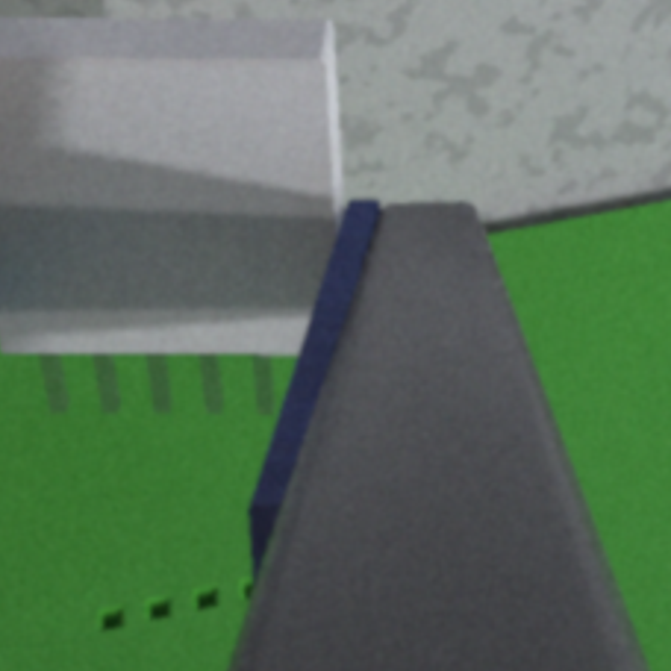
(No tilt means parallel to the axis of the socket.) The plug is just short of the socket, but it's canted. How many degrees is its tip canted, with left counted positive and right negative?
+3°
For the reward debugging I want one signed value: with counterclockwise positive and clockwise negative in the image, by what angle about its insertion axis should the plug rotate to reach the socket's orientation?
13°
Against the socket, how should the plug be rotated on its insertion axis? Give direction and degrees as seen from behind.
Anticlockwise 13°
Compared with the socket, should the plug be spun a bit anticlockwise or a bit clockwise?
anticlockwise
